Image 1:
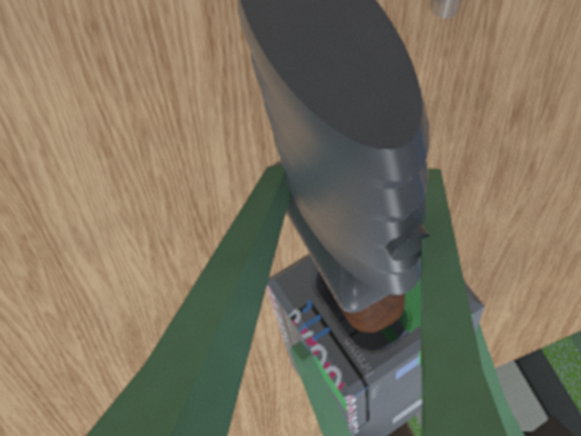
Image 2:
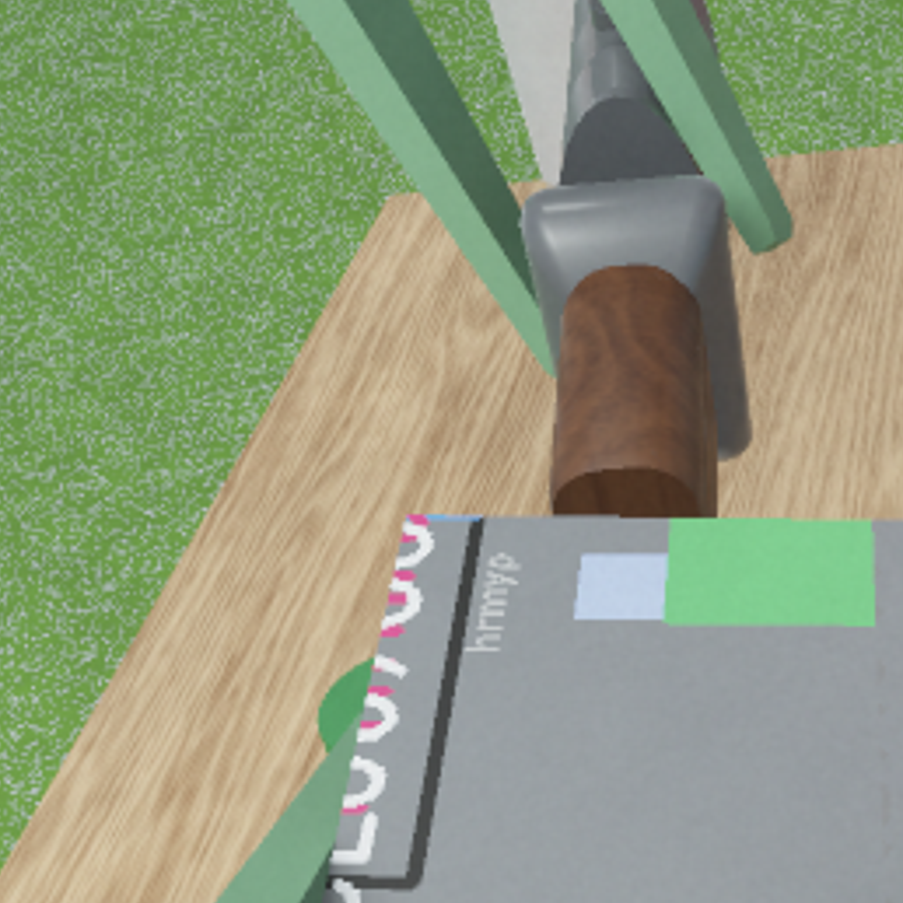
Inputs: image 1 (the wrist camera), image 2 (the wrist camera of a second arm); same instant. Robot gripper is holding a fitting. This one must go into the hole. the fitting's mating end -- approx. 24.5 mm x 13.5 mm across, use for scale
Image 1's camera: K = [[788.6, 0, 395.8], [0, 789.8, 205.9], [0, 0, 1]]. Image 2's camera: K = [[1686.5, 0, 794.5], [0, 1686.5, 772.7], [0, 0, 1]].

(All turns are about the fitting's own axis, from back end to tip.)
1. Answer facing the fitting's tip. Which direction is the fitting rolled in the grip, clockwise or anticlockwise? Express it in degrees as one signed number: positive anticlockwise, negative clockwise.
-32
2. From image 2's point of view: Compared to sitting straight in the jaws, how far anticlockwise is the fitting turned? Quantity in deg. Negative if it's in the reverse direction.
-32
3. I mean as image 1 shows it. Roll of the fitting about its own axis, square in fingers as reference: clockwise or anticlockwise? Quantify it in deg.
anticlockwise, 32°
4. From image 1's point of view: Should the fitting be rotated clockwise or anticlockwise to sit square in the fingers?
clockwise
